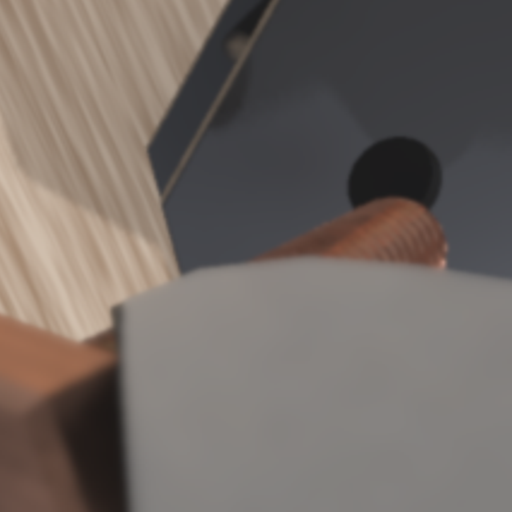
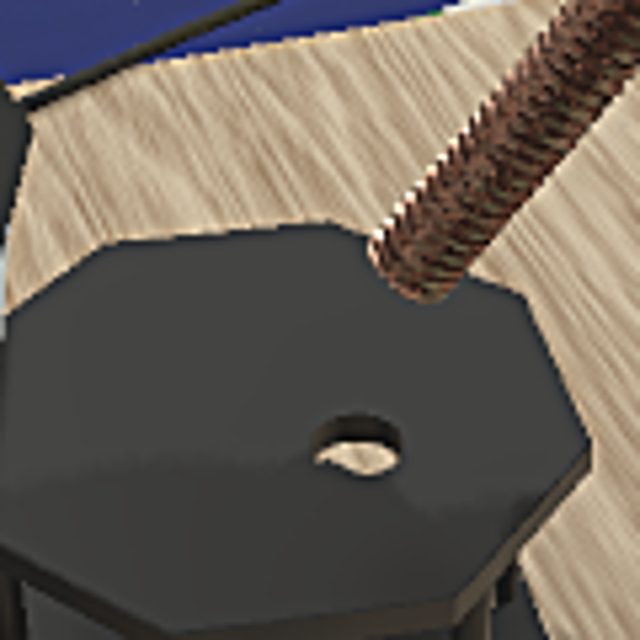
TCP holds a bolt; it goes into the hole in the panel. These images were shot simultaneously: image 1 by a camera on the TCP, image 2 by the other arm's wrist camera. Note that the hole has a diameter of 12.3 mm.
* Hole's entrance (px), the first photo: (394, 183)
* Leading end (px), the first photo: (396, 247)
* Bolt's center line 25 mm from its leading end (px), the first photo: (302, 301)
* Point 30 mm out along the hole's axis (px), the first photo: (458, 232)
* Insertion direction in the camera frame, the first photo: [0.08, -0.37, 0.93]
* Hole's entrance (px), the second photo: (357, 443)
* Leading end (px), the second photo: (406, 269)
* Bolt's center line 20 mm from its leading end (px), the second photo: (499, 159)
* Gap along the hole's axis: 26.9 mm
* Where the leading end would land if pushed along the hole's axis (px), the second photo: (402, 434)
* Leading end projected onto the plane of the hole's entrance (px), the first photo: (349, 201)

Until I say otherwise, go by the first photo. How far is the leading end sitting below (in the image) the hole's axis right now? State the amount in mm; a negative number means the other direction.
2.5

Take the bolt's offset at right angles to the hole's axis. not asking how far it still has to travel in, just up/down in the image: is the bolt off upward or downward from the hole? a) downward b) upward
a

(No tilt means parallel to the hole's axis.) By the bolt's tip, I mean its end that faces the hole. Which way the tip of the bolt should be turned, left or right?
It should be turned to the left.

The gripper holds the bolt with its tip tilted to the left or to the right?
The tip is tilted to the right.

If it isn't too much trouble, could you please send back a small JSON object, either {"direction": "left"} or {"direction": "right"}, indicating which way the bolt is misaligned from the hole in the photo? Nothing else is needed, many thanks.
{"direction": "left"}

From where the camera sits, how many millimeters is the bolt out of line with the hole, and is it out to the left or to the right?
5.7 mm, to the left

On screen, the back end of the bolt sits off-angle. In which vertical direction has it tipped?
Down

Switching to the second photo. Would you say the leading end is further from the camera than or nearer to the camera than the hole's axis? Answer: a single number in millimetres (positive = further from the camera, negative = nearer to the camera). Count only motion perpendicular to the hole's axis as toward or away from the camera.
1.9

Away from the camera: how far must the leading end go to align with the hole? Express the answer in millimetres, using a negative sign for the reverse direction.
-1.9
